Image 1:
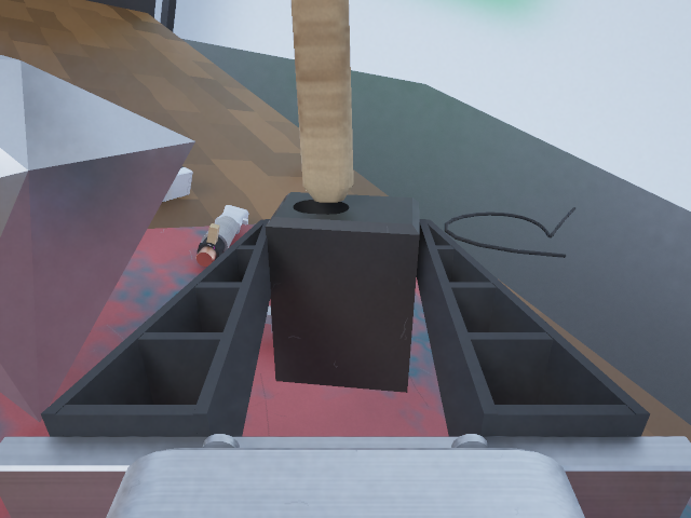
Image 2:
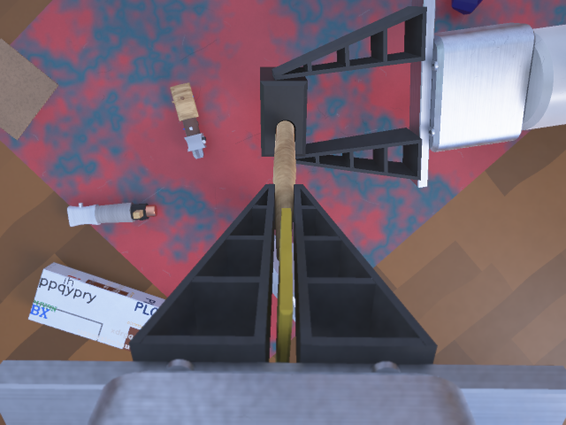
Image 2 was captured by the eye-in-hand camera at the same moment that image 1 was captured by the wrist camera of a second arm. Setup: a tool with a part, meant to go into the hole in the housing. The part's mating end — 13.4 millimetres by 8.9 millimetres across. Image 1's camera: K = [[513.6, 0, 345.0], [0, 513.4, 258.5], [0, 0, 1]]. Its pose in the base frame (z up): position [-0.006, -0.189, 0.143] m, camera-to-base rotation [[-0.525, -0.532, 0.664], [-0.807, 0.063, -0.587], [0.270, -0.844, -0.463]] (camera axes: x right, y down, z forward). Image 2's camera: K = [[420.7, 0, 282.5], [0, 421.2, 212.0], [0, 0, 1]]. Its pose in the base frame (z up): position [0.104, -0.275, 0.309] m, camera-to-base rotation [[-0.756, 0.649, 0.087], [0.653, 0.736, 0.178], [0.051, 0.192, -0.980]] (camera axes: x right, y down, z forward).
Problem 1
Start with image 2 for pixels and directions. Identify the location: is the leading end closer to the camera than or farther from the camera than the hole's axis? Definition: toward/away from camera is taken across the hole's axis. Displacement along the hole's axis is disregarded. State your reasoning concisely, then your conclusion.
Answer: Image 2: leading end at x=284, y=131, hole at x=285, y=134
Image 1: leading end at x=329, y=199, hole at x=321, y=206
Let g be the gap along the axis, d the offset away from image 2's camera, and s the offset to the right in image 2
s ≈ -0.1 mm
In image 2 it looks -1.5 mm out along the axis: 0.28 g + 0.96 d = -1.5
In image 1 it looks 1.9 mm out along the axis: 0.94 g - 0.35 s = 1.9
Solving: g = 2.0 mm, d = -2.1 mm
Answer: closer
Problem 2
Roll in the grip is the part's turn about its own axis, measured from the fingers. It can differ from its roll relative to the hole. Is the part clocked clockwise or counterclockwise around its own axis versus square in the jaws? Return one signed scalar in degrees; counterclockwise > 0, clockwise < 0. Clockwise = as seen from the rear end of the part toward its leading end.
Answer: -2
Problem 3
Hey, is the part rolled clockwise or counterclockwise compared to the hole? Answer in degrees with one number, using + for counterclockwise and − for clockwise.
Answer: -2
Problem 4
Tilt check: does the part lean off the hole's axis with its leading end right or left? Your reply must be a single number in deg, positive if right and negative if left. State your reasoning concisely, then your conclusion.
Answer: Leading end at x=284, y=131
50 mm back along its center line: x=284, y=171
If it were straight, that would be at x=290, y=165
The difference has a component of 7.3 px left
At about 2.5 px/mm, that's 7.3 / 2.5 = 2.9 mm
Its rear end leans asin(2.9 / 50) = 3° that way, so its leading end points right
Answer: +3
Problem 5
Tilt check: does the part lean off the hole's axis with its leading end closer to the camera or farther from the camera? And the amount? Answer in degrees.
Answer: closer, 2°
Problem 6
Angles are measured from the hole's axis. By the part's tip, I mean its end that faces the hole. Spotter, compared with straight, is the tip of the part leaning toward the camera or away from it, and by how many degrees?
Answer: Toward the camera, 2°
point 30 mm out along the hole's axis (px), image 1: x=319, y=89
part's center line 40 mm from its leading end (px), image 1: x=321, y=35
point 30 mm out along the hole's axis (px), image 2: x=289, y=153
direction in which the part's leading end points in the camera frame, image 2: [0.01, -0.49, 0.87]
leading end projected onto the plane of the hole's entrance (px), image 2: x=284, y=130
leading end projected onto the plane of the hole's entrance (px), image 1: x=329, y=206
